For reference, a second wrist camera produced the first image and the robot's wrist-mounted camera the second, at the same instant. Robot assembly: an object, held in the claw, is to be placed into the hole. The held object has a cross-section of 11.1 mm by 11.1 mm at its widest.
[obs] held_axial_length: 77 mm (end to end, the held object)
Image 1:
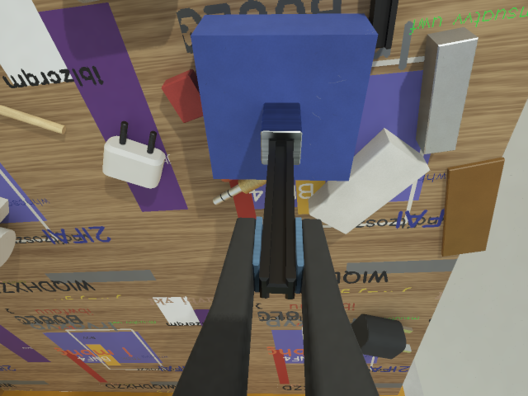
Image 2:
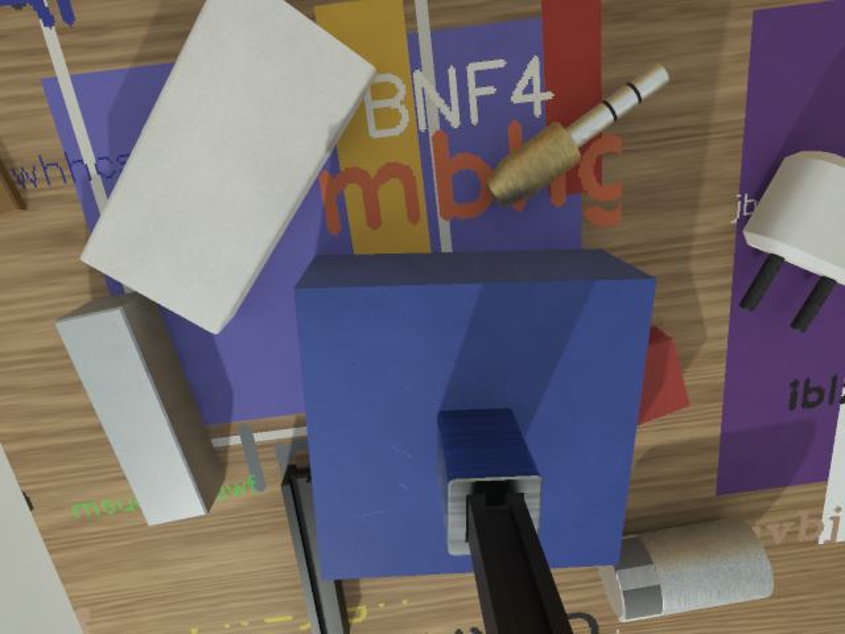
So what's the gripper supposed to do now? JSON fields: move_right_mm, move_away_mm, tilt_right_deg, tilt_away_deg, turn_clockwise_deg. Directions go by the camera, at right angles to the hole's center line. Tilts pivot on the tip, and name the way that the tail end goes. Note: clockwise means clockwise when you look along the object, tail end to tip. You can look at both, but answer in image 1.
{"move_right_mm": 0.0, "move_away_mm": -0.4, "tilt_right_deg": 0, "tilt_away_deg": 1, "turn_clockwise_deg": 0}
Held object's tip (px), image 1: (281, 150)
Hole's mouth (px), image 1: (281, 149)
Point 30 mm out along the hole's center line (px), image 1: (280, 190)
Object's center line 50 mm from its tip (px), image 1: (279, 225)
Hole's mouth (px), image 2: (494, 517)
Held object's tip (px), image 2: (494, 517)
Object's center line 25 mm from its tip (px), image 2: (523, 621)
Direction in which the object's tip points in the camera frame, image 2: [-0.06, -0.33, 0.94]
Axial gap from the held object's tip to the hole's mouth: 0.2 mm
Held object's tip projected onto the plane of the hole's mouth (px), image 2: (494, 516)
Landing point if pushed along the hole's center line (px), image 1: (281, 149)
